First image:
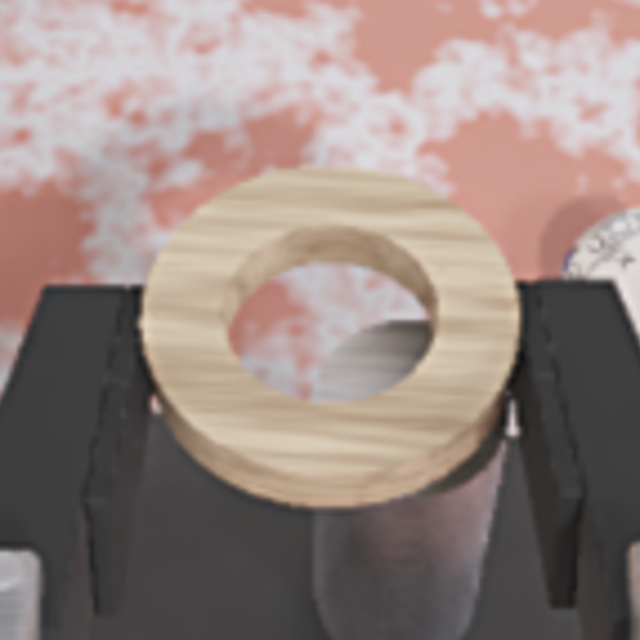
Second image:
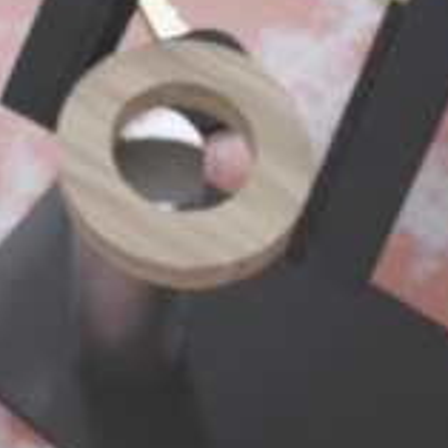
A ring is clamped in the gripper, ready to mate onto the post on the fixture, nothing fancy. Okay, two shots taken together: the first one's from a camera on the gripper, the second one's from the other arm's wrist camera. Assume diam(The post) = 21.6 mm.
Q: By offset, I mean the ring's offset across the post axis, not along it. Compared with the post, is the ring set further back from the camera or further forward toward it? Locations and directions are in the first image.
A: Further back
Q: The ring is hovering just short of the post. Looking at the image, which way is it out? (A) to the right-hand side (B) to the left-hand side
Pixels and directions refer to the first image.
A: B
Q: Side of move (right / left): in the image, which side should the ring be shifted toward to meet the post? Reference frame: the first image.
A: Right
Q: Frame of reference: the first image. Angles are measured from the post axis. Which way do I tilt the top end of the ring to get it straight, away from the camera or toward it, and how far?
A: Toward the camera, 6 degrees
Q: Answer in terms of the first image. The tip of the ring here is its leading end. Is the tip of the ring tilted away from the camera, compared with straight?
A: No
